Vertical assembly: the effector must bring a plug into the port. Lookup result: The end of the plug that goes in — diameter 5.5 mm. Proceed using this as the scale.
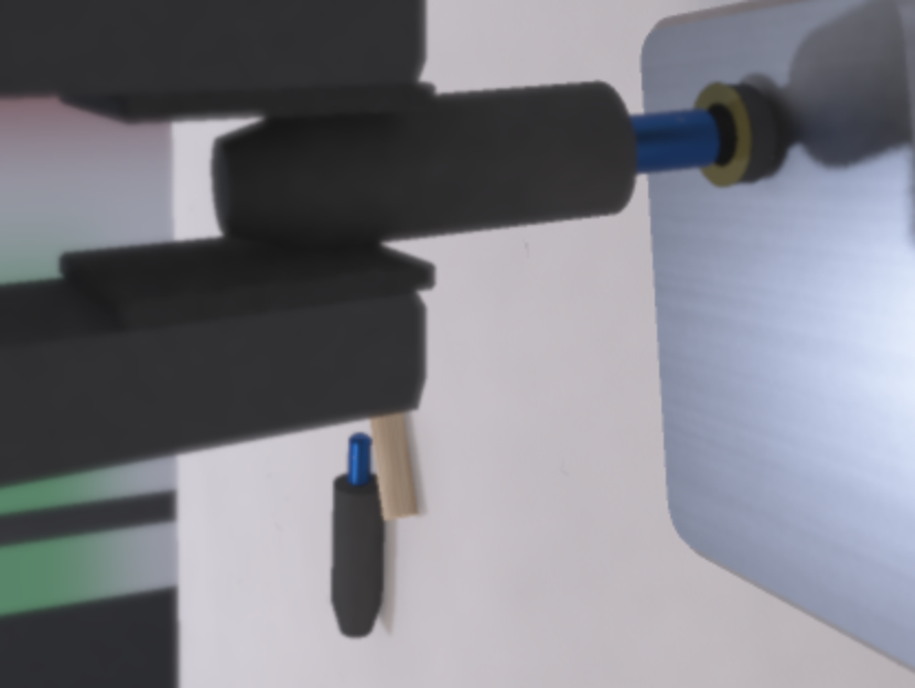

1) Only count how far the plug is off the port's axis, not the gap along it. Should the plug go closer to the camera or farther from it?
Farther
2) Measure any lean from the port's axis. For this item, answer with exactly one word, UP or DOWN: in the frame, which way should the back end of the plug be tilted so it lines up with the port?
UP
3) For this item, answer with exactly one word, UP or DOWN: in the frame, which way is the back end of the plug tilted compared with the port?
DOWN
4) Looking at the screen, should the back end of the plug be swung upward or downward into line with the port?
upward
